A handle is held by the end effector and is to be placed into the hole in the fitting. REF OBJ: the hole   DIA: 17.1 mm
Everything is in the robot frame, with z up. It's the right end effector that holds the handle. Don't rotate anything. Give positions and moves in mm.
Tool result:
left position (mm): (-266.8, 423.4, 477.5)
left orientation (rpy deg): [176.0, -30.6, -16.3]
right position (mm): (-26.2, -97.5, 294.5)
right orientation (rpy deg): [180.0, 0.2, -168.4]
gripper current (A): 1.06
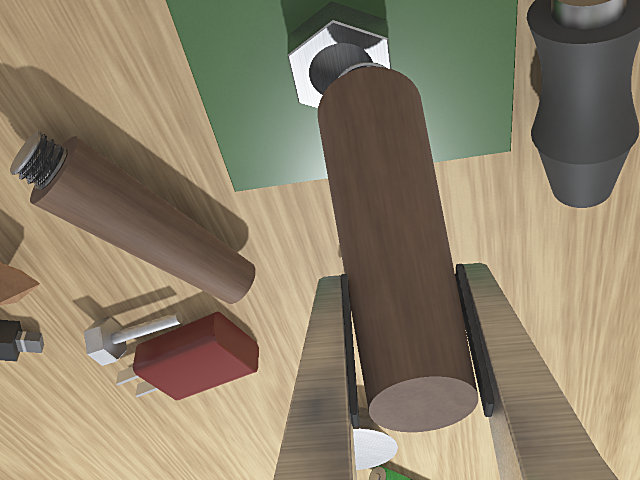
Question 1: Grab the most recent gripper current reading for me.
1.06 A

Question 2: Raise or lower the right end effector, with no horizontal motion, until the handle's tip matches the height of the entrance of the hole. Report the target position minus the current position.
(0.0, 0.0, -10.0)

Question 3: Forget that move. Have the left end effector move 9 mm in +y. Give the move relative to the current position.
(0.0, 9.0, 0.0)
